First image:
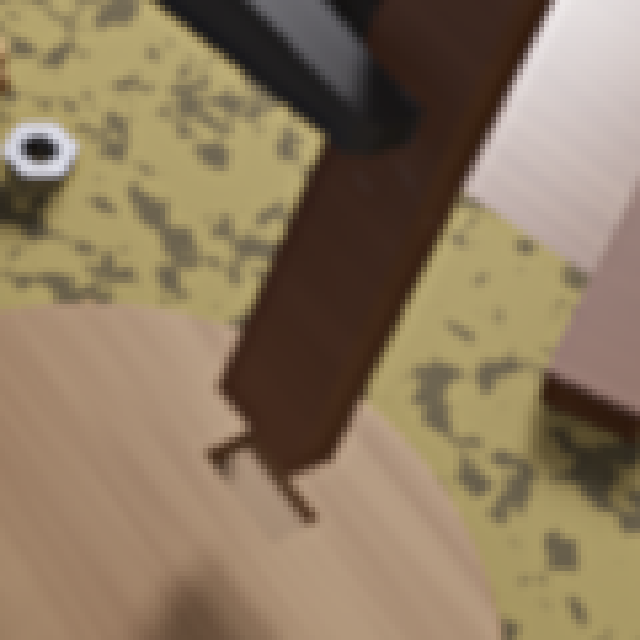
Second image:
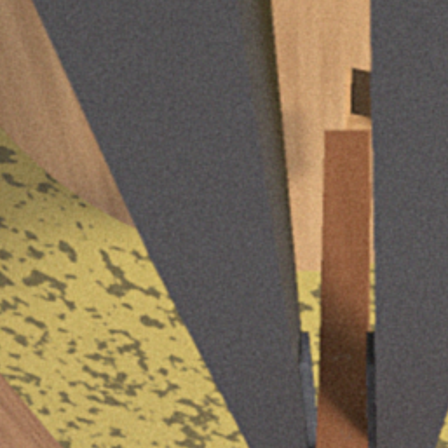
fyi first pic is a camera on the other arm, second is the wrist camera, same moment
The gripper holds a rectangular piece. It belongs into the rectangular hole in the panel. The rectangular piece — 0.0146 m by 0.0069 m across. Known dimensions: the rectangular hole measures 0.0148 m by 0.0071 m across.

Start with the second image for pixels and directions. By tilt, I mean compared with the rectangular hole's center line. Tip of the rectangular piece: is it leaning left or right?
Left.
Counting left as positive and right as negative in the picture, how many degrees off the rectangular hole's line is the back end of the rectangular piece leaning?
-13°
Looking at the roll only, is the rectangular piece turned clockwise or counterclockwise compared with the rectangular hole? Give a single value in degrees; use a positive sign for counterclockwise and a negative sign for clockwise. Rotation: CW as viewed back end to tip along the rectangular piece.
2
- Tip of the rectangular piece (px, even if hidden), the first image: (271, 428)
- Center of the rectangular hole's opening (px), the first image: (260, 485)
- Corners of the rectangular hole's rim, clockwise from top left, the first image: (202, 452), (249, 428), (320, 518), (272, 544)
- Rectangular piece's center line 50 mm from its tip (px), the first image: (416, 111)
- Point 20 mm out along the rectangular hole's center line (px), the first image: (279, 384)
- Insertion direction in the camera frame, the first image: [-0.06, 0.76, 0.65]
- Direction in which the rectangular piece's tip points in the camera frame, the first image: [-0.27, 0.80, 0.54]
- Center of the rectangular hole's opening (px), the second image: (366, 104)
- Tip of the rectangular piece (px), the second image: (348, 158)
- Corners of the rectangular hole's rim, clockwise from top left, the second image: (345, 65), (389, 75), (385, 140), (344, 132)
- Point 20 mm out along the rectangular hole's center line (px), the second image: (335, 200)
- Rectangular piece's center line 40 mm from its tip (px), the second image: (345, 379)
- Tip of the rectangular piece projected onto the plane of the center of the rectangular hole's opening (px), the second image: (366, 104)
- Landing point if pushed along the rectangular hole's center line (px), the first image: (260, 485)
